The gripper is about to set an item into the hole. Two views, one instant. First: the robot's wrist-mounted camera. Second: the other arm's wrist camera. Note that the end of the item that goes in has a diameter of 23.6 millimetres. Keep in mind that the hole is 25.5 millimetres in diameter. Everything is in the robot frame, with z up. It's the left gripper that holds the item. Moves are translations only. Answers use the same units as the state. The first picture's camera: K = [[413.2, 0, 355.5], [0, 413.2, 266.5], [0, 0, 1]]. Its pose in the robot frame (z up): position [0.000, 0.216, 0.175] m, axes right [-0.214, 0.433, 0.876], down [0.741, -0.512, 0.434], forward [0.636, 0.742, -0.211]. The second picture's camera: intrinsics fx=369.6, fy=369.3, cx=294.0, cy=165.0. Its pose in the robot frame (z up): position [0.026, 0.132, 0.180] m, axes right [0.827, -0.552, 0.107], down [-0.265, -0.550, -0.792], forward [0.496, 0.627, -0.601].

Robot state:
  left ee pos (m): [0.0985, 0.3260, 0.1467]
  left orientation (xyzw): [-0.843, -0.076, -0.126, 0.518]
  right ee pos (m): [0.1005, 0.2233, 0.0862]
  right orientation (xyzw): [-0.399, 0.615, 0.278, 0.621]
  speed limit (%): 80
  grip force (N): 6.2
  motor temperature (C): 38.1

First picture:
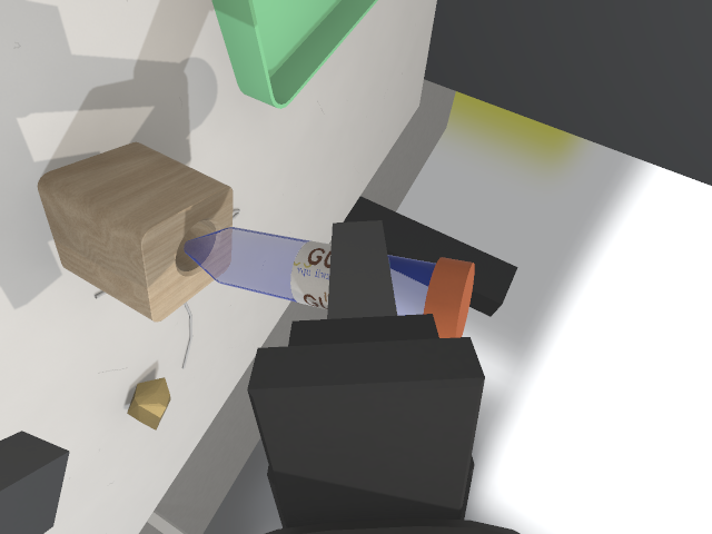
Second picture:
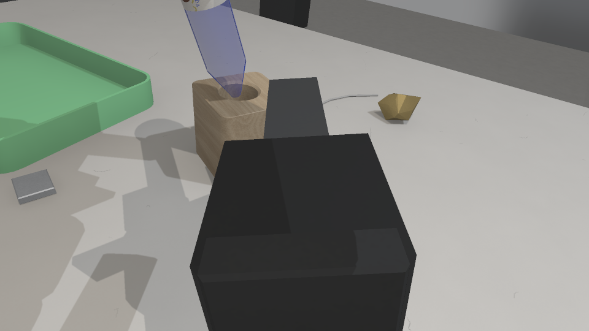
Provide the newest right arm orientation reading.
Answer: [-0.399, 0.615, 0.278, 0.621]
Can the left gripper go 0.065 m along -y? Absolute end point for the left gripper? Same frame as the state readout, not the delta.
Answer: [0.0985, 0.2610, 0.1467]
